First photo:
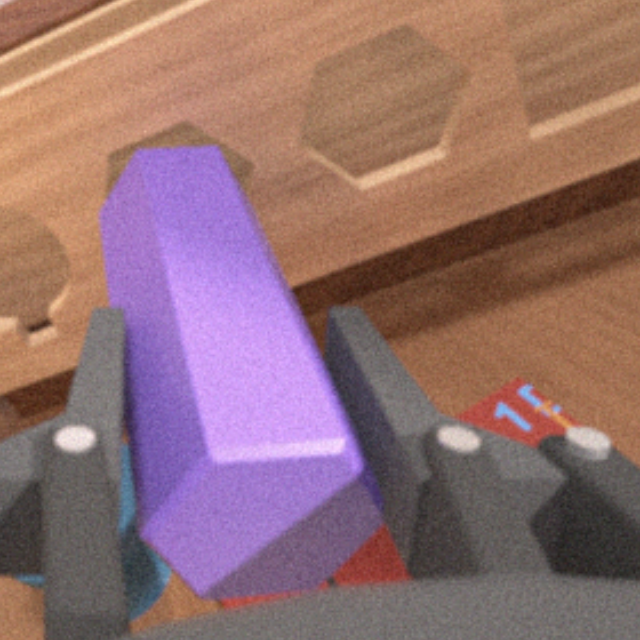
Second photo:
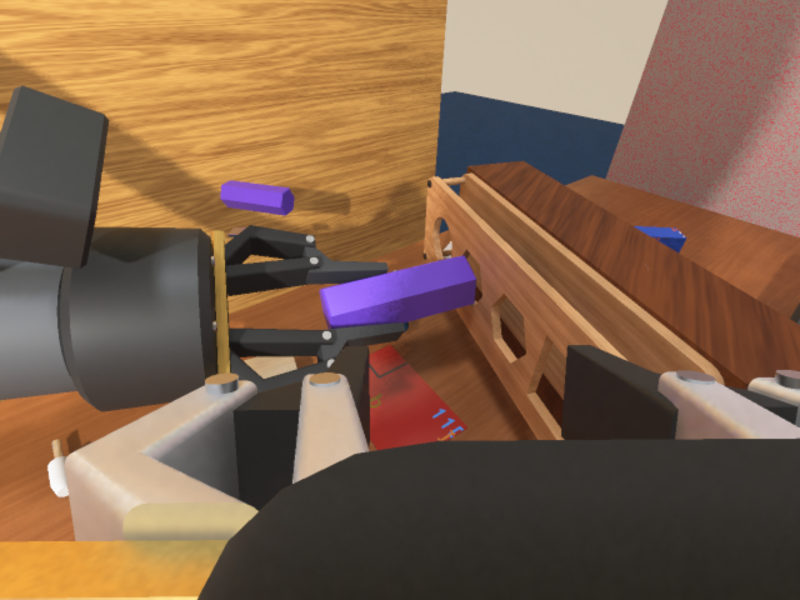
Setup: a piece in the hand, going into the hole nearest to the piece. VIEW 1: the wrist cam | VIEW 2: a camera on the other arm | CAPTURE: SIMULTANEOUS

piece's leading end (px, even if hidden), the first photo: (175, 206)
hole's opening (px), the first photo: (177, 196)
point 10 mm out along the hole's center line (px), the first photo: (179, 218)
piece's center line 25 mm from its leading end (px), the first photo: (192, 268)
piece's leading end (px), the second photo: (464, 279)
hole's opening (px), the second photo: (469, 278)
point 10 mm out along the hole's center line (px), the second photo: (454, 281)
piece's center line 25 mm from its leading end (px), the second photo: (427, 288)
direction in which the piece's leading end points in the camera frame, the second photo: [0.94, -0.24, 0.25]
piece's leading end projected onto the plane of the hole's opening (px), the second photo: (468, 278)
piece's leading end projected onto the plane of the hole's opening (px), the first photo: (174, 199)
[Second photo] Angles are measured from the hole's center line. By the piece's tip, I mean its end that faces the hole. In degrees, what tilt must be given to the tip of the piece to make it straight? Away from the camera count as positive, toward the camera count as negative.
-3°
